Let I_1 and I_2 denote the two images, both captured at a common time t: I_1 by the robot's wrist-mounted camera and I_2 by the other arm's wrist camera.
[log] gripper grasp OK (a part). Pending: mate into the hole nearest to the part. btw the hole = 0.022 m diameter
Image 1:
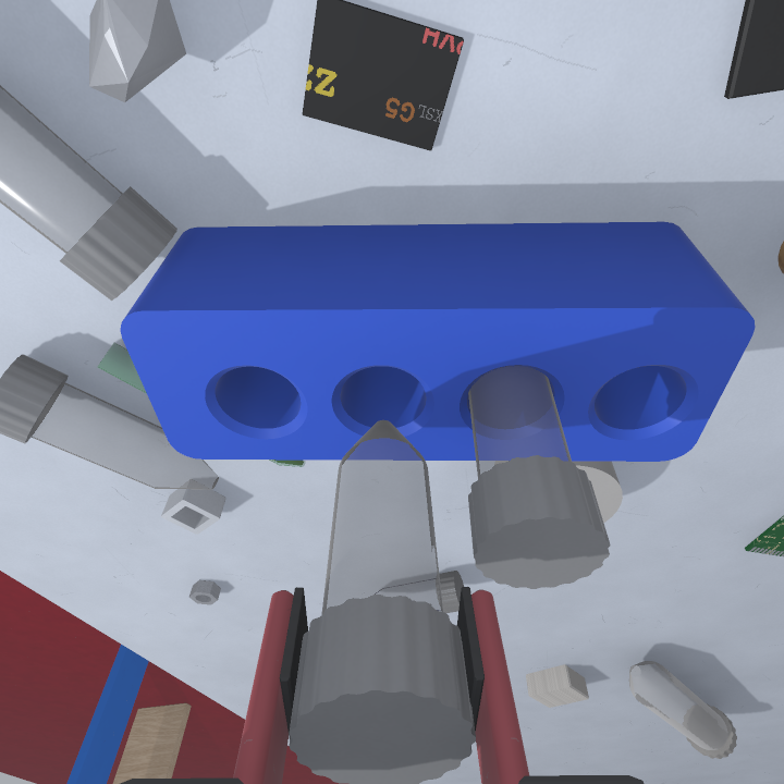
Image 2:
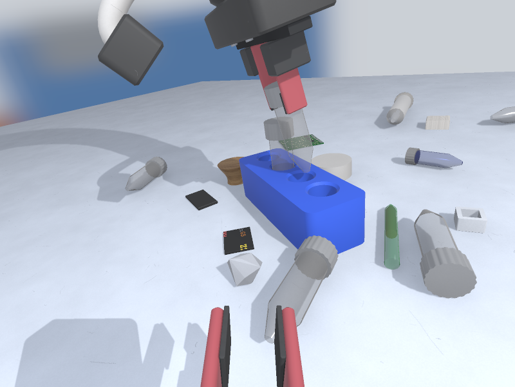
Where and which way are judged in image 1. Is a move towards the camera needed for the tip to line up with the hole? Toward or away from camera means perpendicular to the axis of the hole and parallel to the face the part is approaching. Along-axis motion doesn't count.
yes
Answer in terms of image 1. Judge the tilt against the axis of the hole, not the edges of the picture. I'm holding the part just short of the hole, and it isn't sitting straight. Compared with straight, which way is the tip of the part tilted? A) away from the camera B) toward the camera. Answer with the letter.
A
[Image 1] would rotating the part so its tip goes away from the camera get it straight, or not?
no
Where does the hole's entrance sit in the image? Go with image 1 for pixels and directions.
[382, 404]
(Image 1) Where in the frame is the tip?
[383, 428]
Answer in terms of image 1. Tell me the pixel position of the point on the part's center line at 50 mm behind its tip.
[382, 588]
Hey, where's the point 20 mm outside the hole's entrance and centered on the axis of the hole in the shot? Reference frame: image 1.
[379, 465]
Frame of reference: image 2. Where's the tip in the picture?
[306, 171]
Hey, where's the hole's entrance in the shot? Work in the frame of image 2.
[300, 175]
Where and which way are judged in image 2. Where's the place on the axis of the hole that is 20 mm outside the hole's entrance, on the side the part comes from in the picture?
[298, 153]
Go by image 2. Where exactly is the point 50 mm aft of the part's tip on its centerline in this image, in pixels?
[290, 115]
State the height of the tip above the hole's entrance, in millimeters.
2.2 mm
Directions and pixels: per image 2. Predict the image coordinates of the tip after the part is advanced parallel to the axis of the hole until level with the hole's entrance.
[307, 173]
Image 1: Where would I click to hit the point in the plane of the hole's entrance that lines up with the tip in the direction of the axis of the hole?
[383, 422]
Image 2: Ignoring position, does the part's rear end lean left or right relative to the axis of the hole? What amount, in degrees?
left, 11 degrees
